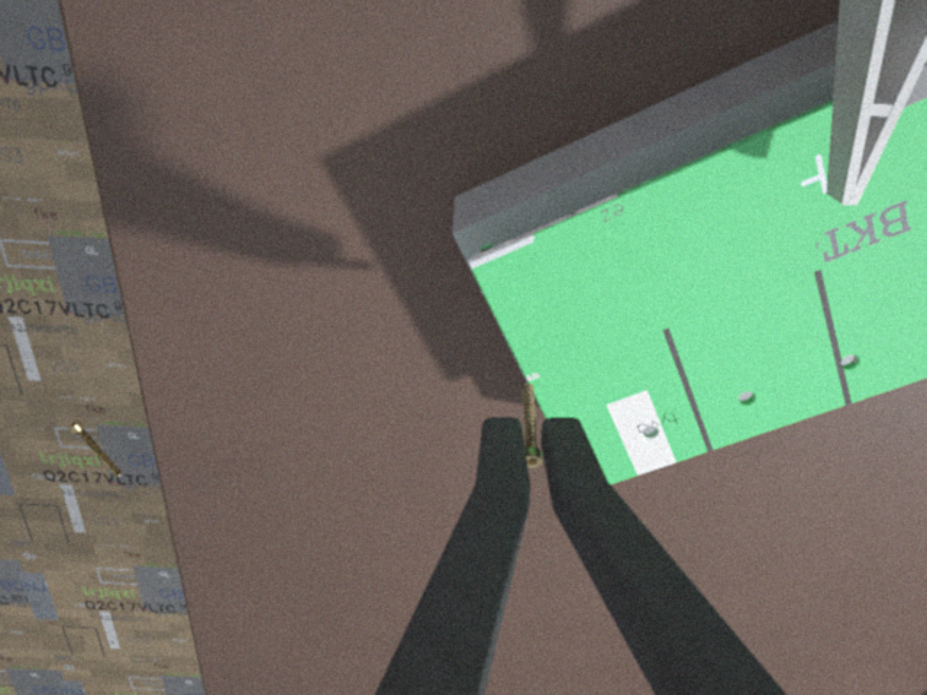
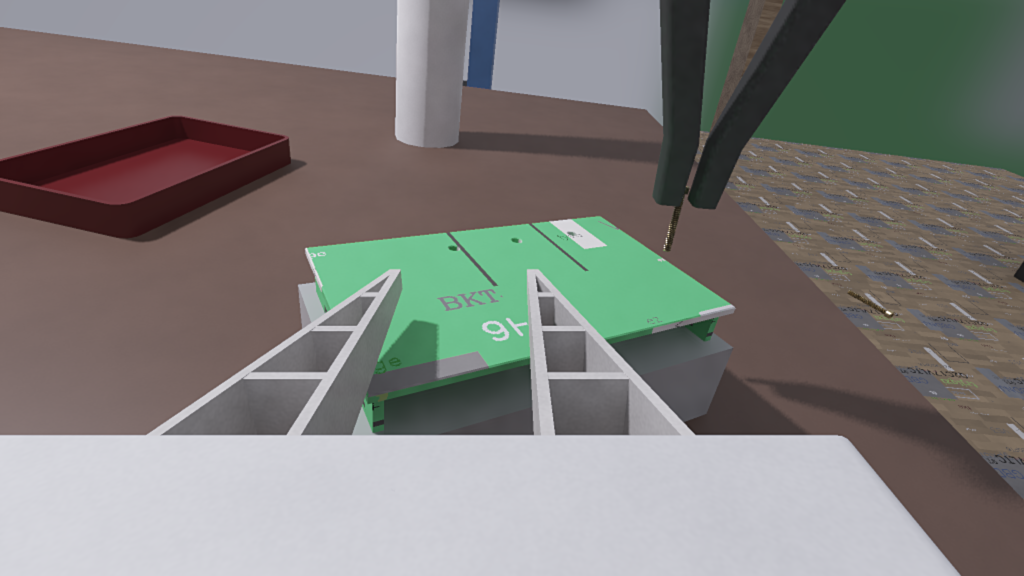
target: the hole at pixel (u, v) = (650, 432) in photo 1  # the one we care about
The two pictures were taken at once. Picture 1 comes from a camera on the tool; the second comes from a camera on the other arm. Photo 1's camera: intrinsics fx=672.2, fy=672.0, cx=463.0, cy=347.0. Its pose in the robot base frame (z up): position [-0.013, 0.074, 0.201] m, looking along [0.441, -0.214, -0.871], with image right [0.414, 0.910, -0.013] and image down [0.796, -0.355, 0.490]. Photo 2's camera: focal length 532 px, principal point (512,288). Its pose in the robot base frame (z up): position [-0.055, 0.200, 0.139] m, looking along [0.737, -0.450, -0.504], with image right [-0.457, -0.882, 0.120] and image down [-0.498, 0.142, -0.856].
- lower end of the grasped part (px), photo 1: (528,386)
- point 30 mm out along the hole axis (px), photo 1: (679,508)
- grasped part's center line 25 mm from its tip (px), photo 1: (531,458)
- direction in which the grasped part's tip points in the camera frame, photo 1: [0.04, -0.62, 0.79]
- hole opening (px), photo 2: (572,233)
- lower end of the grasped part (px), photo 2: (666,250)
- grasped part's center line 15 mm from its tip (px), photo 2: (676,214)
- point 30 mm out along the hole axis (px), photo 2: (586,164)
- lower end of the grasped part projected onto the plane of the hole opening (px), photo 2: (664,259)
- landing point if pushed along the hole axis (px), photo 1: (527,379)
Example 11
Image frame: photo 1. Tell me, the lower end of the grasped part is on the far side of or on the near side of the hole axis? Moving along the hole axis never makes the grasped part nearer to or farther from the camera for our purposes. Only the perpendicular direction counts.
near side
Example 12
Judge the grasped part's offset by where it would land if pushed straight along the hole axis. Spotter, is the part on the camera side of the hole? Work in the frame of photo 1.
Yes
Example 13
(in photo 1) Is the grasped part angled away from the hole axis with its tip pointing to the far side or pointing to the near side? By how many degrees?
near side, 8°
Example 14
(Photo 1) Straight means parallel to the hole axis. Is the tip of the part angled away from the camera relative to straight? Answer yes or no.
no
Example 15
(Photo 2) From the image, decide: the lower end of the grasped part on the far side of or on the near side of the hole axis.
near side
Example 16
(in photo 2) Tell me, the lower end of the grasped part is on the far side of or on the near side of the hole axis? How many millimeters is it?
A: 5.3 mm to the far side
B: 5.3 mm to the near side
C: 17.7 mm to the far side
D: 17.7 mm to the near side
B
